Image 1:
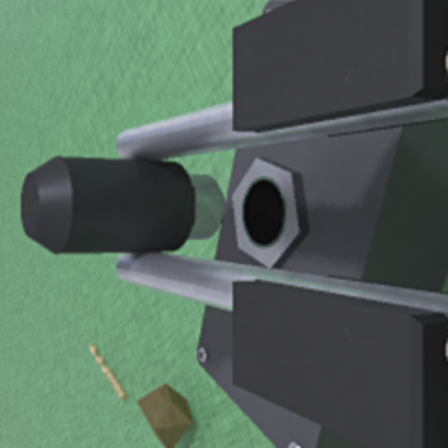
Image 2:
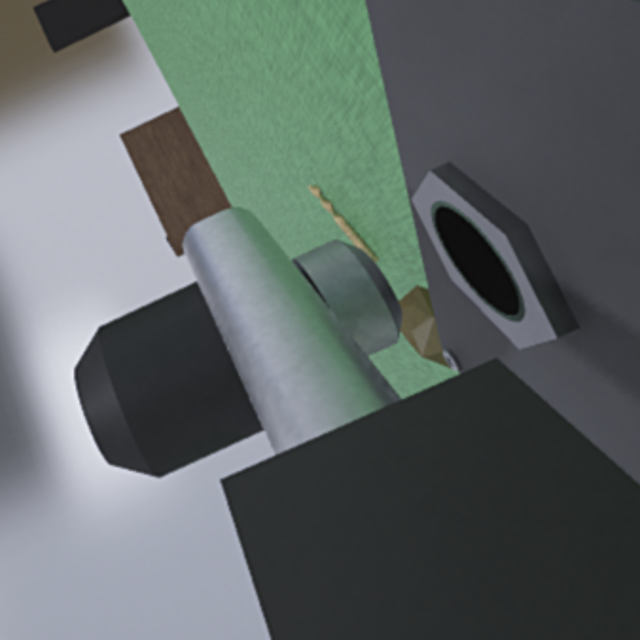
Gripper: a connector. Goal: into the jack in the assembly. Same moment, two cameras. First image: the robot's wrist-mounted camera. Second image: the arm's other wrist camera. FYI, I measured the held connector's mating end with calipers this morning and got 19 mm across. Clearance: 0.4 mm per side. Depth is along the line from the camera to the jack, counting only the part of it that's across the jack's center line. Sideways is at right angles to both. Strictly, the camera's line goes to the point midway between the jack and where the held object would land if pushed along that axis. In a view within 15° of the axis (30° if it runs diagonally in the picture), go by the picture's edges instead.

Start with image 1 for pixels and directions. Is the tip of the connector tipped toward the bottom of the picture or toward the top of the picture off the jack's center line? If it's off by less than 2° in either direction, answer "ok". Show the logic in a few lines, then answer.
Tip at [212, 206]
50 mm back along its center line: [50, 205]
If it were straight, that would be at [49, 206]
The difference has a component of 1.2 px toward the top of the picture
At about 3.81 px/mm, that's 1.2 / 3.81 = 0.3 mm
Its rear end leans asin(0.3 / 50) = 0° that way
So: ok
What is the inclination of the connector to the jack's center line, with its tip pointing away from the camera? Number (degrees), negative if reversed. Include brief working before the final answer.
If it were straight, the connector would be seen about 57° from end-on
It's seen about 56° from end-on
Its rear end leans 57 - 56 = 1° nearer to the camera, so its tip points further from the camera
So: 1
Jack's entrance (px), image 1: [263, 212]
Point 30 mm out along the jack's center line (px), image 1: [174, 212]
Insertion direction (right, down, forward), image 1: [0.93, 0.00, 0.37]
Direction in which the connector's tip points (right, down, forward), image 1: [0.92, 0.01, 0.39]
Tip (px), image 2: [378, 283]
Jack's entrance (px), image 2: [474, 259]
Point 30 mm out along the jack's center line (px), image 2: [314, 331]
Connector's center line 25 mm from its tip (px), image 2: [249, 342]
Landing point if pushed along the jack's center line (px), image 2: [461, 245]
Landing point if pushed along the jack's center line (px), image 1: [257, 207]
